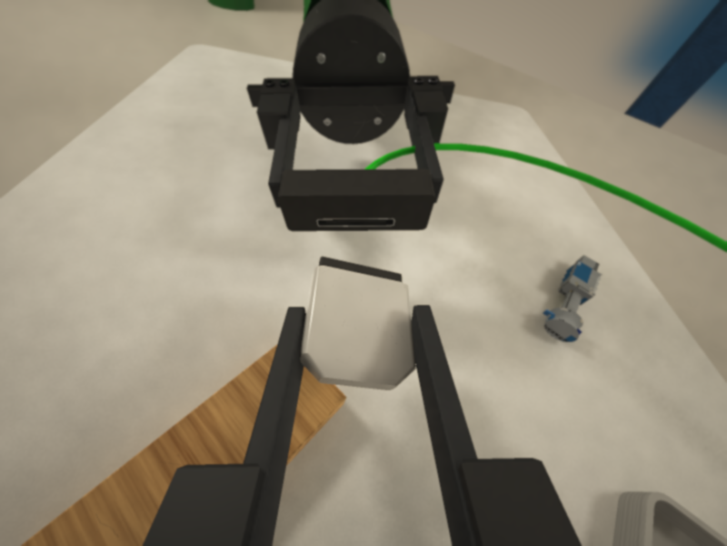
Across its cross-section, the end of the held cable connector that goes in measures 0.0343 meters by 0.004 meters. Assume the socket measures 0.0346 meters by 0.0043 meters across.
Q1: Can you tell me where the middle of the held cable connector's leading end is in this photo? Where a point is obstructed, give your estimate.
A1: (361, 267)

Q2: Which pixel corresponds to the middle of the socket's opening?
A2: (355, 222)

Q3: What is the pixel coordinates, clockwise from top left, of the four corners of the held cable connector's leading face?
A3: (320, 255), (402, 273), (398, 278), (318, 261)

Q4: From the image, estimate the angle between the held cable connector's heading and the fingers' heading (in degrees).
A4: 17.8

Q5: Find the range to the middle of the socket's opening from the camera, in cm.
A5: 13.1 cm

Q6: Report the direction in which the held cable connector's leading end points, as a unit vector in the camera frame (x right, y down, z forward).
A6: [0.02, -0.81, 0.59]

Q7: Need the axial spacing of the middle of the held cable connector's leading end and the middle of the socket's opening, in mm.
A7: 25.4

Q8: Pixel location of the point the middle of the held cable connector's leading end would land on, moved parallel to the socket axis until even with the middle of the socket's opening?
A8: (360, 220)

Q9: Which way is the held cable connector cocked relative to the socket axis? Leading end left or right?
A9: right

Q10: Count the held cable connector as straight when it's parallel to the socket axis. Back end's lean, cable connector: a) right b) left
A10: b

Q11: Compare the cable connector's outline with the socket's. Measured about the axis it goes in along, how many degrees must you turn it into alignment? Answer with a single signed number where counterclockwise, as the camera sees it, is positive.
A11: +17.9 degrees

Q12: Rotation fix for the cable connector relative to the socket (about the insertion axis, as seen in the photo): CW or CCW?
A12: CCW

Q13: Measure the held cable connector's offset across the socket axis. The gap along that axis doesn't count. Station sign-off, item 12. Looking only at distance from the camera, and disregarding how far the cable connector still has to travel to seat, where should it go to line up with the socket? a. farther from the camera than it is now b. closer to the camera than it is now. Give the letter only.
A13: a

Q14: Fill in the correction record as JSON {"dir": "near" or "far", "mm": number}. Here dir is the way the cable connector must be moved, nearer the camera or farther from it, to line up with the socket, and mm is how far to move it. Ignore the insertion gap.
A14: {"dir": "far", "mm": 1.5}

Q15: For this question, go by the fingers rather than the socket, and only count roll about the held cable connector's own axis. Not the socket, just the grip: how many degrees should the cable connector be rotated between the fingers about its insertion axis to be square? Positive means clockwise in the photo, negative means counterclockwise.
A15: -18.0°

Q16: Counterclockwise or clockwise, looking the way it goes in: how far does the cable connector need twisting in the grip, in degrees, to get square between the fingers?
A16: counterclockwise, 18.0 degrees

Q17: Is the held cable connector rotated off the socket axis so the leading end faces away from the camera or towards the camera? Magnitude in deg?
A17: 5.1° away

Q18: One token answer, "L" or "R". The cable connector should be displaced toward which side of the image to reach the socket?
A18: L

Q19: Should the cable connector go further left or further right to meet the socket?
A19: left
